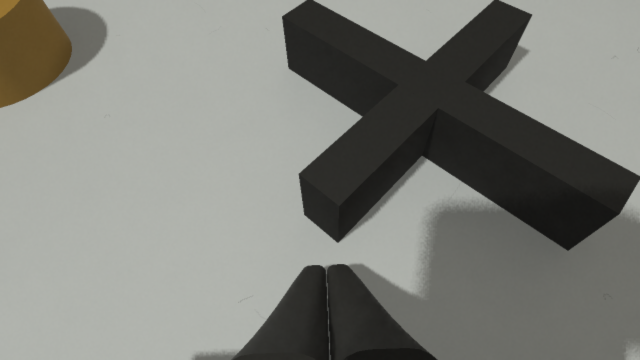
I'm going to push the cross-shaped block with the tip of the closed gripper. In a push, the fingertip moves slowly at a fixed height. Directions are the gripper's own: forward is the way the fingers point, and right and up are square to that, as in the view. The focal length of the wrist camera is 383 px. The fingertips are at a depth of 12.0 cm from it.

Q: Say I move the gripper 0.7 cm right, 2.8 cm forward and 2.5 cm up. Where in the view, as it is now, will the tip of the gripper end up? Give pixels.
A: [341, 183]

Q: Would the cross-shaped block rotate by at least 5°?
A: Yes

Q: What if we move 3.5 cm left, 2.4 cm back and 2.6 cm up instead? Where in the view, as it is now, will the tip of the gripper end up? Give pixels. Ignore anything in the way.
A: [176, 249]

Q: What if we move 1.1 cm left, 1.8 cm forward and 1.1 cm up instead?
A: [293, 233]

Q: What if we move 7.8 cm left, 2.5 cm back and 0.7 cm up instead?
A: [15, 329]
